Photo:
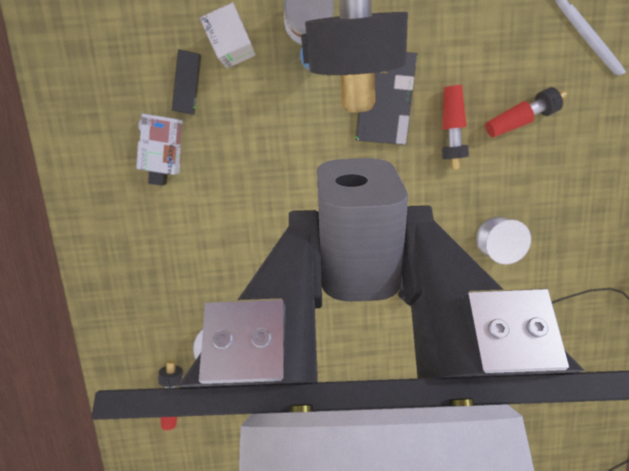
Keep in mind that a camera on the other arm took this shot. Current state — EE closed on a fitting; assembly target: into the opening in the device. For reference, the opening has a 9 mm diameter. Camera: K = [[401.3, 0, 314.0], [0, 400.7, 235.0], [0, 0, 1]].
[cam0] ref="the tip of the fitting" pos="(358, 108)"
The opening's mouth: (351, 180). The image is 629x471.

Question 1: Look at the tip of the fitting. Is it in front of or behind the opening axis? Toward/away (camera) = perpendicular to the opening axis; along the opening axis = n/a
in front
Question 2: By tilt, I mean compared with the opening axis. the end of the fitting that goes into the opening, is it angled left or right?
right
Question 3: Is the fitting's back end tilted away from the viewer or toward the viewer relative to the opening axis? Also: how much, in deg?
toward, 1 degree
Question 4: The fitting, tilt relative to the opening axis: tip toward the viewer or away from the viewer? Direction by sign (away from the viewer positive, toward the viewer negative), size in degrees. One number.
1
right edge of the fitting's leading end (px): (371, 107)
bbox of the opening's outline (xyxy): [335, 174, 367, 186]
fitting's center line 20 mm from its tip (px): (355, 13)
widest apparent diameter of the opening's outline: 33 px
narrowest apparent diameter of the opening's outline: 13 px
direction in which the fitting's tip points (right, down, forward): [0.08, 0.86, 0.51]
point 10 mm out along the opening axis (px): (351, 144)
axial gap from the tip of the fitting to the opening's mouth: 20.3 mm
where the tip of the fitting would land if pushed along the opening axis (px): (357, 187)
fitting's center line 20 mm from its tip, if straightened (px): (359, 13)
